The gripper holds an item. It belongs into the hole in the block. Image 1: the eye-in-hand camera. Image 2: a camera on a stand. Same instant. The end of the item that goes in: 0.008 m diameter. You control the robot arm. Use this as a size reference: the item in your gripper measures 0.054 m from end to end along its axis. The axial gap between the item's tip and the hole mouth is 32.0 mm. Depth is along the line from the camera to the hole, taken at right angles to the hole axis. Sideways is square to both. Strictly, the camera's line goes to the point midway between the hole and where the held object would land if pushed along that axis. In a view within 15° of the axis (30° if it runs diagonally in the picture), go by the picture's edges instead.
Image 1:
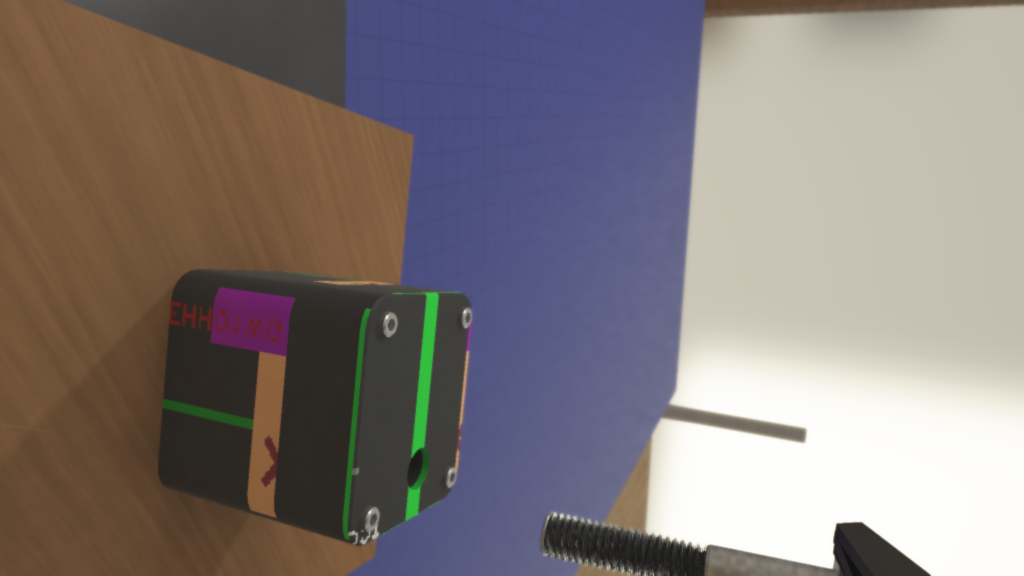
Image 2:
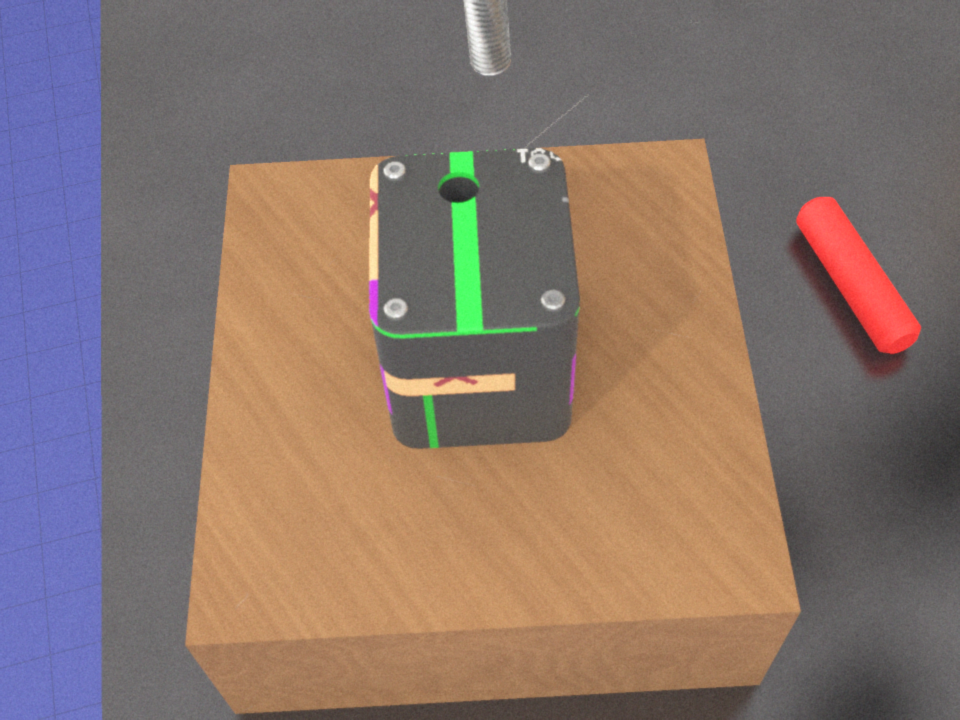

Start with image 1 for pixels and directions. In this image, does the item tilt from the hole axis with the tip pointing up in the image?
no
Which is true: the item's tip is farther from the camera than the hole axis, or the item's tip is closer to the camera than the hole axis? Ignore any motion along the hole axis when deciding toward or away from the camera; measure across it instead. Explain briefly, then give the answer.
Image 1: tip at (546, 533), hole at (418, 468)
Image 2: tip at (490, 62), hole at (458, 187)
Let g be the gap along the axis, d the offset away from image 1's camera, and s the offset downward in image 1
s ≈ 5.8 mm
In image 1 it looks 25.5 mm out along the axis: 0.89 g + 0.46 d - 0.01 s = 25.5
In image 2 it looks 7.9 mm across the axis (right is positive): -0.93 d + 0.38 s = 7.9
Solving: g = 31.9 mm, d = -6.1 mm
So: closer
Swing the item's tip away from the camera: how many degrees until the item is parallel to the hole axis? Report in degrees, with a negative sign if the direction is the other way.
2
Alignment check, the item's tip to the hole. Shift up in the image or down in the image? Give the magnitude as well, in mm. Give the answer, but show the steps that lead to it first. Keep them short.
Tip at (546, 533), hole at (418, 468)
Gap along the axis ≈ 32.0 mm
Pushed straight in, it lands at (396, 493)
Its miss has a component of 29.7 px down in the image
Scale that way ≈ 5.1 px/mm
Offset = 29.7 / 5.1 = 5.8 mm
So: 5.8 mm up
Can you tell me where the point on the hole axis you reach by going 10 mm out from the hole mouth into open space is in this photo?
(460, 479)
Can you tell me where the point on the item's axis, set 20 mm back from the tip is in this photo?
(657, 556)
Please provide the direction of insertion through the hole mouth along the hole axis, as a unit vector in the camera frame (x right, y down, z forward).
[-0.92, -0.11, 0.39]
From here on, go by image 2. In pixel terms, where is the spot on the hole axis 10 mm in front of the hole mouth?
(456, 155)
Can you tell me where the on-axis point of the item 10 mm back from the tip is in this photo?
(487, 22)
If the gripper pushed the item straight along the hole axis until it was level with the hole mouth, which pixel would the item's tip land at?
(494, 174)
